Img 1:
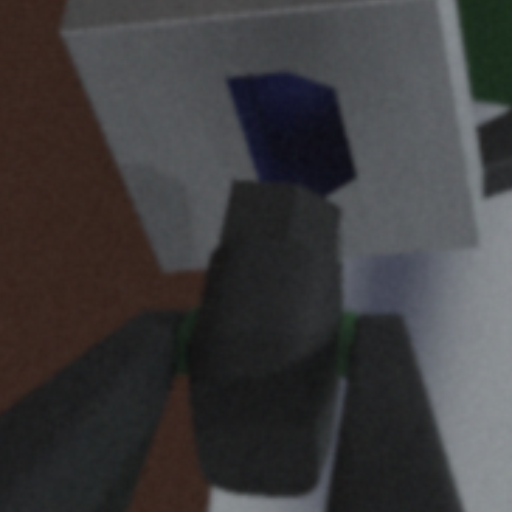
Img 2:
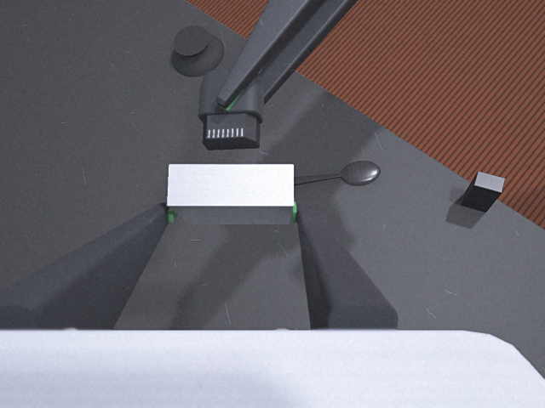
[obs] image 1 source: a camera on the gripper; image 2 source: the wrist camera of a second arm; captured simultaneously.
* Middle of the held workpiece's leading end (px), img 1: (291, 245)
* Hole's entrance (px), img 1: (296, 138)
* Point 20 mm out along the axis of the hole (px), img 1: (283, 249)
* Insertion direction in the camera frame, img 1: [0.03, -0.79, 0.61]
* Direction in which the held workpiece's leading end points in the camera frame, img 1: [0.09, -0.78, 0.62]
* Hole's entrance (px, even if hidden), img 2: (239, 178)
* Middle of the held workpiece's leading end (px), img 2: (229, 144)
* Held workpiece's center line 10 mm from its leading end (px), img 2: (230, 122)
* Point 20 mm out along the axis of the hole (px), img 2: (240, 133)
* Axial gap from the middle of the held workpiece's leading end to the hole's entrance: 0.0153 m
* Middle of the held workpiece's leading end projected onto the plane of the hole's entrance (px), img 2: (228, 178)
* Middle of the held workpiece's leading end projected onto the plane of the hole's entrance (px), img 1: (300, 163)
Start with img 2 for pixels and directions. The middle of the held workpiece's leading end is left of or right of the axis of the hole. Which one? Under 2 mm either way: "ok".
Left
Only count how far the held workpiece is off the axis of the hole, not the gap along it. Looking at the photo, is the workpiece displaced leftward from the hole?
Yes
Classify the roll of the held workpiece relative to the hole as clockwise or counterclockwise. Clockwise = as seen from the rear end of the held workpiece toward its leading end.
Clockwise
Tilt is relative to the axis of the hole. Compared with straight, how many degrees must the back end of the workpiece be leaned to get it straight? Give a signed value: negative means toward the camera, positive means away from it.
-3°
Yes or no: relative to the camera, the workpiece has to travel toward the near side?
Yes
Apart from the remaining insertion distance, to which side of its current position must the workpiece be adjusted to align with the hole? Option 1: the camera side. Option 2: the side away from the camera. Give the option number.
1
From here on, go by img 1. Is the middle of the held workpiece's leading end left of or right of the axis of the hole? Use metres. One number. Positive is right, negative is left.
0.0009
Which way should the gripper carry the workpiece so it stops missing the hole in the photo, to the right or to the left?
It should carry it to the left.
